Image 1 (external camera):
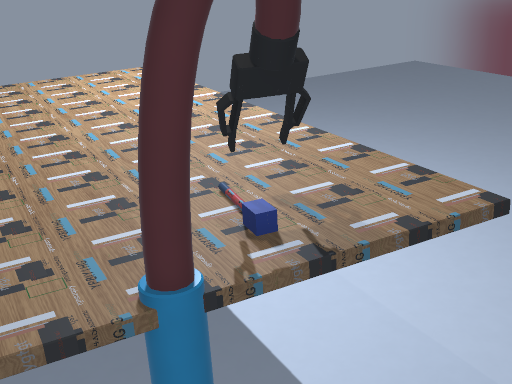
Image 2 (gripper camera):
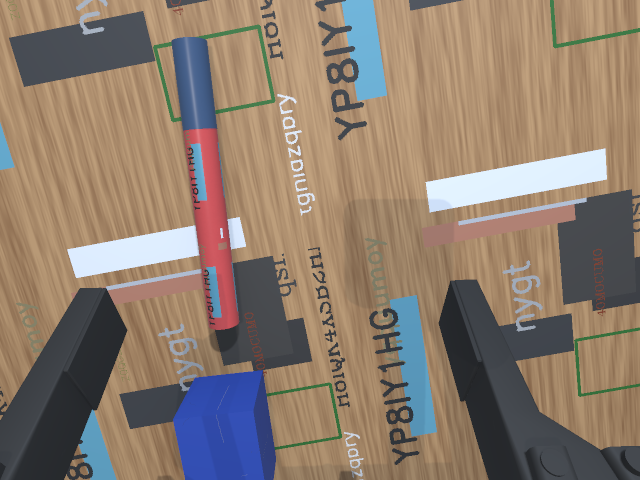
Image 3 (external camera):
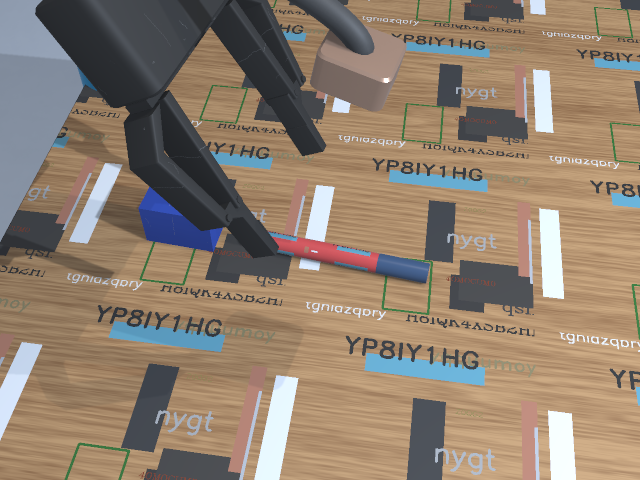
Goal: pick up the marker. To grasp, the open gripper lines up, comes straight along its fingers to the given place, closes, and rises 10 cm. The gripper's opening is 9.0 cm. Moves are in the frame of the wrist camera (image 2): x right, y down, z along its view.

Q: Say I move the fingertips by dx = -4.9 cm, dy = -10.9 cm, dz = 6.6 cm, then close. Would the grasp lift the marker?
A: No

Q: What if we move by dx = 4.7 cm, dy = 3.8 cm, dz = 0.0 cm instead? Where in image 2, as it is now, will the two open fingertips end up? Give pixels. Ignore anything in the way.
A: (288, 448) and (612, 440)

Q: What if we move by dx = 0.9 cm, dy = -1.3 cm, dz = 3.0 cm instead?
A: (184, 259) and (444, 253)
